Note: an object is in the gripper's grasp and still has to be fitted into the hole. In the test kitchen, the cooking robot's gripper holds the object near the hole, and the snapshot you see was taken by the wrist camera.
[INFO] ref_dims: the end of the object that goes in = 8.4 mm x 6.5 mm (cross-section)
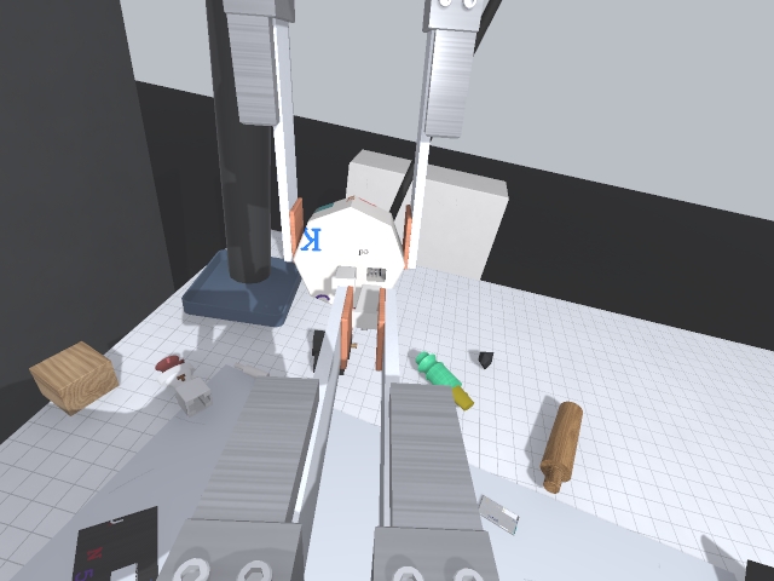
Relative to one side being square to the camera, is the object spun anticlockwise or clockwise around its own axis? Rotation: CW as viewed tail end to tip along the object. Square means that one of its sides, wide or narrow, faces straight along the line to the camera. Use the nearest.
anticlockwise

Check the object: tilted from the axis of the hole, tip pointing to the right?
yes

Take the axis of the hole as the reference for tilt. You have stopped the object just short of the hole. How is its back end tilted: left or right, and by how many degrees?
Left, 4.7°

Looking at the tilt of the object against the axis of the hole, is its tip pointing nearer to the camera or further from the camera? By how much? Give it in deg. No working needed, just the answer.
nearer, 3.6°

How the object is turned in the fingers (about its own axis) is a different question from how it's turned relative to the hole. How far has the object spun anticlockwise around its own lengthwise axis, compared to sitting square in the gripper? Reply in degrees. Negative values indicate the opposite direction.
0.1

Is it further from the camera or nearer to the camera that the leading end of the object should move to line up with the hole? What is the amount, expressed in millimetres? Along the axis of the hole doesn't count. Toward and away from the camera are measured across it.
nearer, 0.7 mm

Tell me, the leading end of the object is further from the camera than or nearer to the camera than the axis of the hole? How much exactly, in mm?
further, 0.7 mm

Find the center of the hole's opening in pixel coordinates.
[376, 274]

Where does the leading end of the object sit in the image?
[371, 291]

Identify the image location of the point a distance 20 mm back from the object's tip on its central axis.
[365, 316]

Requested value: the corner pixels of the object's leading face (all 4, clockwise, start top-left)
[362, 283], [382, 285], [381, 298], [361, 296]

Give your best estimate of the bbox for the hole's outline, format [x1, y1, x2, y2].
[366, 267, 386, 282]

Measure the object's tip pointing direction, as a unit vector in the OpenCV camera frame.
[0.09, -0.48, 0.87]

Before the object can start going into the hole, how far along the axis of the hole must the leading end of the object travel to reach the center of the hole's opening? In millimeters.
15.9 mm

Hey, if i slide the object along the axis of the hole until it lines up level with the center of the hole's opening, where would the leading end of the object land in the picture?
[373, 276]

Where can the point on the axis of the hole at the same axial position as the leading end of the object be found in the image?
[375, 289]

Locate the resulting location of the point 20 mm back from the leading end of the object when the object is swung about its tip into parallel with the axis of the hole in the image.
[370, 314]

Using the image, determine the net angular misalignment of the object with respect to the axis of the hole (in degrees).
5.9°
